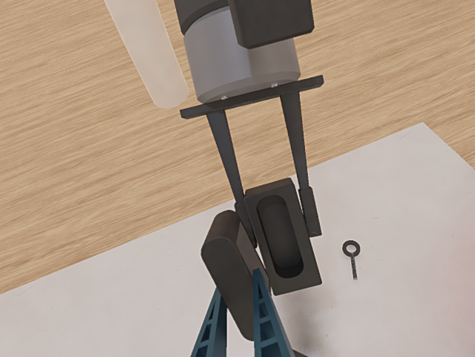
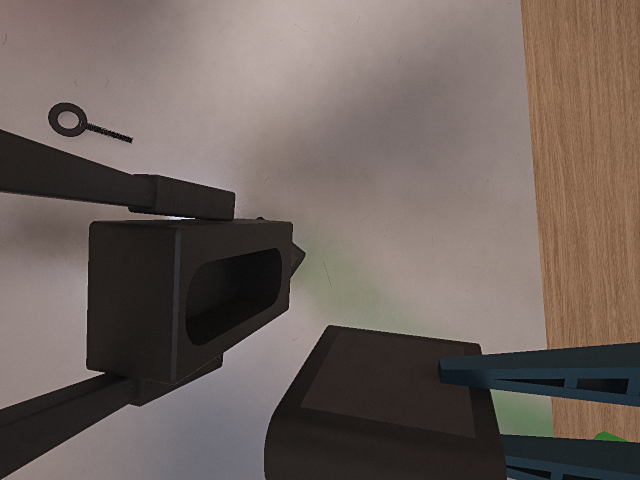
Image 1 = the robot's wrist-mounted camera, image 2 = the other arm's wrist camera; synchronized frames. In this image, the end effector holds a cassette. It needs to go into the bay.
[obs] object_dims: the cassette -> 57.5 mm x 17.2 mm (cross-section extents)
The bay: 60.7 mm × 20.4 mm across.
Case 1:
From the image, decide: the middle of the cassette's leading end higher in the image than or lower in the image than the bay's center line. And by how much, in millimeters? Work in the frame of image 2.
Lower, 25.0 mm
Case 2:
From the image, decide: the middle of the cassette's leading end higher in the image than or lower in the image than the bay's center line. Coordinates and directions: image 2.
Lower
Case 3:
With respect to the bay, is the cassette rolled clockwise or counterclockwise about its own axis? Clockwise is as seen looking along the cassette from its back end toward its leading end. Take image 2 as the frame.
Counterclockwise
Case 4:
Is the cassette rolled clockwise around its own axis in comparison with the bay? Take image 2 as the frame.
No
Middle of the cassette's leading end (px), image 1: [242, 252]
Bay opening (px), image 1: [280, 237]
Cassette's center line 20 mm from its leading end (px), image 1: [240, 266]
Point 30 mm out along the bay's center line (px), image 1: [283, 255]
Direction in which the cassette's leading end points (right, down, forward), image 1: [0.05, -0.18, 0.98]
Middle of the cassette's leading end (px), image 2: [305, 388]
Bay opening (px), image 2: [245, 287]
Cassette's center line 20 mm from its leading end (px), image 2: [378, 400]
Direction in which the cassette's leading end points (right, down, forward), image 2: [-0.97, -0.07, 0.24]
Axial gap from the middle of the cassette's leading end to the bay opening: 21.7 mm
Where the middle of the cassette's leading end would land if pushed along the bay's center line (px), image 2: [233, 376]
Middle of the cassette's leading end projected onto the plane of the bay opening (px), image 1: [243, 239]
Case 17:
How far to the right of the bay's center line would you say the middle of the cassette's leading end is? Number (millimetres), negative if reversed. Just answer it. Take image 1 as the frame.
-25.1
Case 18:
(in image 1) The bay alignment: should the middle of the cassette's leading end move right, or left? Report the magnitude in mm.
Right, 25.1 mm
